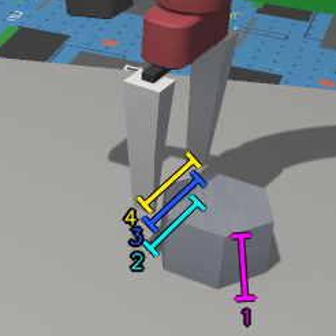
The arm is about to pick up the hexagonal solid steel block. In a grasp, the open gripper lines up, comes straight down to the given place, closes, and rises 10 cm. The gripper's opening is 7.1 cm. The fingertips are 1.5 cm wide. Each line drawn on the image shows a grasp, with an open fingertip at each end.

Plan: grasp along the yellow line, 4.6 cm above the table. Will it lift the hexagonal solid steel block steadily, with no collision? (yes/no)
no
